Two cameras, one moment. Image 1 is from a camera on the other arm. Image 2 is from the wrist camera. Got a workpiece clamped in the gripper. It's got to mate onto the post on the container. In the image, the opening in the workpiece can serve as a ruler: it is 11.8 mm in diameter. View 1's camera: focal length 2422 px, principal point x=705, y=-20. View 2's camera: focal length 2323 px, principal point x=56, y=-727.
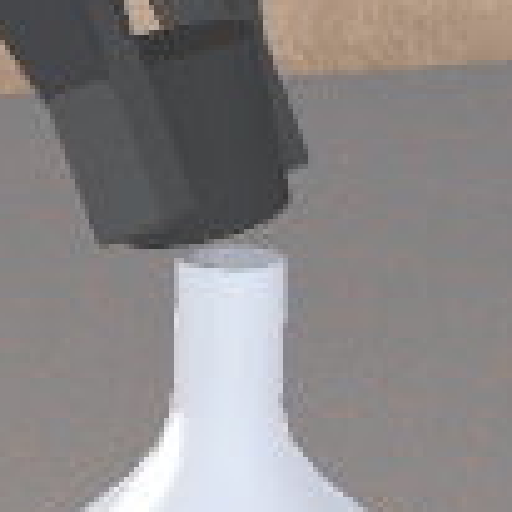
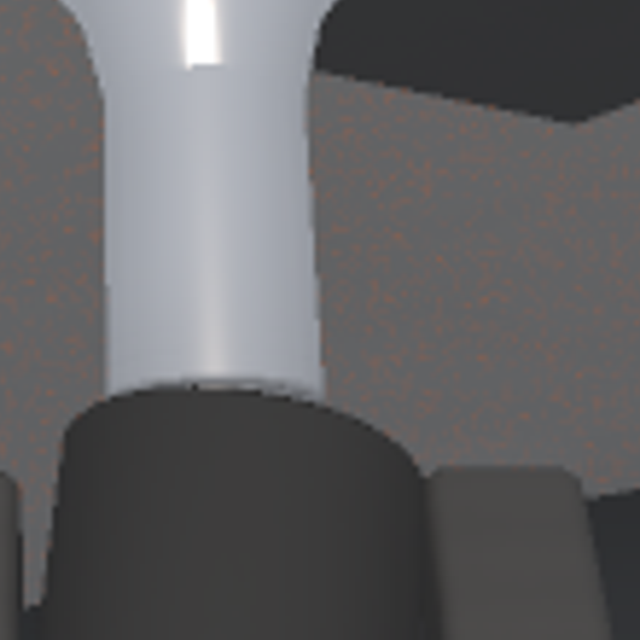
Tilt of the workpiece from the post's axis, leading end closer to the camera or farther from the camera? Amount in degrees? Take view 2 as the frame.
Farther, 12°
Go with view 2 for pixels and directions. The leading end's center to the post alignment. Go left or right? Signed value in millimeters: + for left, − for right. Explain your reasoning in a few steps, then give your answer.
Leading end at x=242, y=461, post at x=215, y=402
Gap along the axis ≈ 3.1 mm
Pushed straight on, it lands at x=239, y=387
Its miss has a component of 24.4 px right
Scale that way ≈ 21.11 px/mm
Offset = 24.4 / 21.11 = 1.2 mm
Final answer: +1.2
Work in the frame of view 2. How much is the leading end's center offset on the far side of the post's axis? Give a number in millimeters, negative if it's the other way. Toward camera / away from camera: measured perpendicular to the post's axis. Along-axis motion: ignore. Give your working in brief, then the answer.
View 2: leading end at x=242, y=461, post at x=215, y=402
View 1: leading end at x=205, y=219, post at x=232, y=257
Let g be the gap along the axis, d the offset away from view 2's camera, and s the offset to the right in view 2
s ≈ 1.2 mm
In view 2 it looks 2.5 mm out along the axis: 0.98 g + 0.18 d = 2.5
In view 1 it looks -2.6 mm across the axis (right is positive): 0.92 d + 0.38 s = -2.6
Solving: g = 3.2 mm, d = -3.3 mm
Final answer: -3.3
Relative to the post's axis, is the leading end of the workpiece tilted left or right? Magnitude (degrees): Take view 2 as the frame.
Right, 7°
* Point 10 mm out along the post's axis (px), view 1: x=235, y=154
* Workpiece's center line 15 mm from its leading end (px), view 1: x=173, y=69
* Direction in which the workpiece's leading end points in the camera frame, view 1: [0.17, 0.97, 0.20]
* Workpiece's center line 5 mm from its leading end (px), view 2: x=233, y=578
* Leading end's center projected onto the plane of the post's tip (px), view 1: x=204, y=250
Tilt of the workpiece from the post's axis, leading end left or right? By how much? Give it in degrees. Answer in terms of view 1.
Right, 13°
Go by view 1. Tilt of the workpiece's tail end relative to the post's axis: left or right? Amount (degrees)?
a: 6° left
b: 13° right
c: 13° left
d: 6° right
c
